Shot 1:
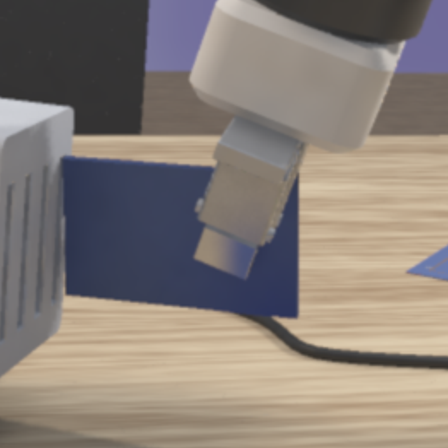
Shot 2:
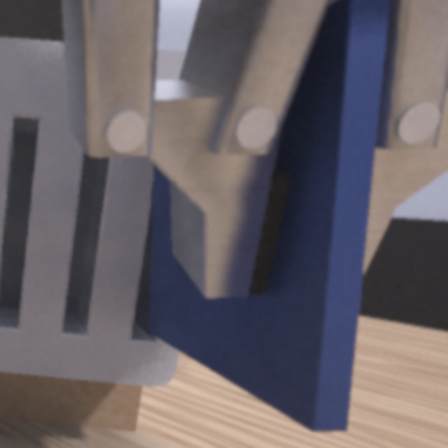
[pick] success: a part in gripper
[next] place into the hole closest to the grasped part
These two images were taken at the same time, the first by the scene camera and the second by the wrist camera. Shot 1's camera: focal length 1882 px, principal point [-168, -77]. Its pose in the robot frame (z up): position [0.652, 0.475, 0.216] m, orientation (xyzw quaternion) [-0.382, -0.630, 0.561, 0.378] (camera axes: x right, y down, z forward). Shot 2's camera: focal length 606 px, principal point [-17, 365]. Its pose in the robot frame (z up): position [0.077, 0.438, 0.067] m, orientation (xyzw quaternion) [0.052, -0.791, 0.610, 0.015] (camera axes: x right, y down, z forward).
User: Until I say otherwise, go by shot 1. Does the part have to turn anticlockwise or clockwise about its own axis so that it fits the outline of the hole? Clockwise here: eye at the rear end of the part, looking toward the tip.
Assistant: Clockwise

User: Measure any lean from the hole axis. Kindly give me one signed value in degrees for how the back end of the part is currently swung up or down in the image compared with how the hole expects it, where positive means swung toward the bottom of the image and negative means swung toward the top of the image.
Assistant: -3°

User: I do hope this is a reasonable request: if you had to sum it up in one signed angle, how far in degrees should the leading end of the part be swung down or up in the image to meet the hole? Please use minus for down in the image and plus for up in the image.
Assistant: +3°

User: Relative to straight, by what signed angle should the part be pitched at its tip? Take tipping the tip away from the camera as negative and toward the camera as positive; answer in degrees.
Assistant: -2°

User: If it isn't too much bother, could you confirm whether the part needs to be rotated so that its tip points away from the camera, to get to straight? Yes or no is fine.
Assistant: Yes

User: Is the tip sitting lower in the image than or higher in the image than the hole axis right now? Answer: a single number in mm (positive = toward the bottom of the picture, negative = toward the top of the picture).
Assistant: -1.8

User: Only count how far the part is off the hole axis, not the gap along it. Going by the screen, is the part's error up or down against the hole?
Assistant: The error is up on the screen.

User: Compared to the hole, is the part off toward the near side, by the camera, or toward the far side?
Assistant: Toward the near side, 1.1 mm.

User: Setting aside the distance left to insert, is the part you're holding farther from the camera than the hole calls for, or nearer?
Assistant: Nearer
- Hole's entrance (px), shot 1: [58, 230]
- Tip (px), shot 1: [65, 225]
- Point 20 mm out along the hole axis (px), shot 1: [115, 238]
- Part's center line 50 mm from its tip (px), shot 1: [212, 238]
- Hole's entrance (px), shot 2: [159, 240]
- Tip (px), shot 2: [160, 231]
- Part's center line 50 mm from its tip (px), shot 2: [247, 229]
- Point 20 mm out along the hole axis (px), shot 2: [179, 245]
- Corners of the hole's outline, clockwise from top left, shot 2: [163, 128], [190, 131], [155, 342], [131, 340]
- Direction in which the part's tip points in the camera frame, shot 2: [0.01, -0.21, 0.98]
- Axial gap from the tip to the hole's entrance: 2.4 mm
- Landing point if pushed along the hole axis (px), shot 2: [158, 231]
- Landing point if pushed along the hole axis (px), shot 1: [58, 224]

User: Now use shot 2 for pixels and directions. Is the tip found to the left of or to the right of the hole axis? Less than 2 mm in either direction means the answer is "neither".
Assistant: neither
